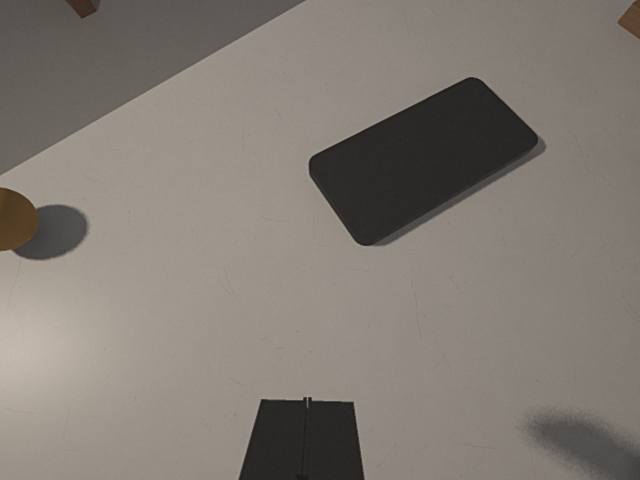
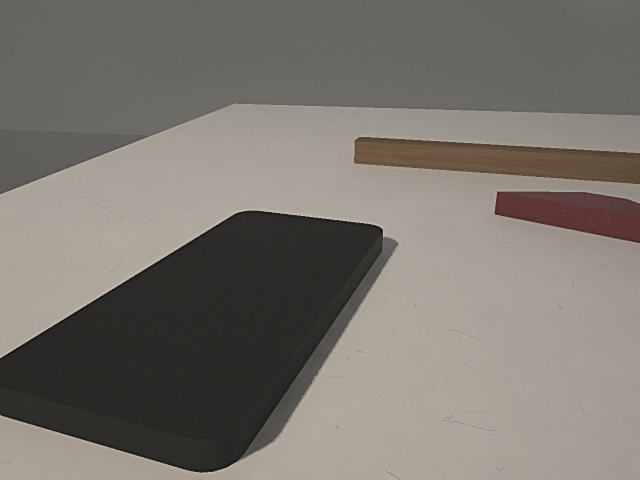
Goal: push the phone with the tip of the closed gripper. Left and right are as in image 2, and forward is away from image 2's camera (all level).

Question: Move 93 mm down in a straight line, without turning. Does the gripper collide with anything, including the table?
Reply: No
